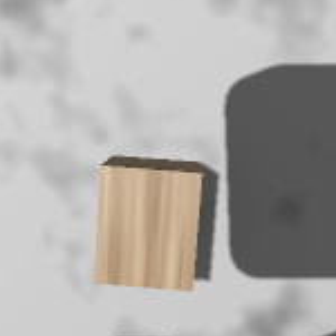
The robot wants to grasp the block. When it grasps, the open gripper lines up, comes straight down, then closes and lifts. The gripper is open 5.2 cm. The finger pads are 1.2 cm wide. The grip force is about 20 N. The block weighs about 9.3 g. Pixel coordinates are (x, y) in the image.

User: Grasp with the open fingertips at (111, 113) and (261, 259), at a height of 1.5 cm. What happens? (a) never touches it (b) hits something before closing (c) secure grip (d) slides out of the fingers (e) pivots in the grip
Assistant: d
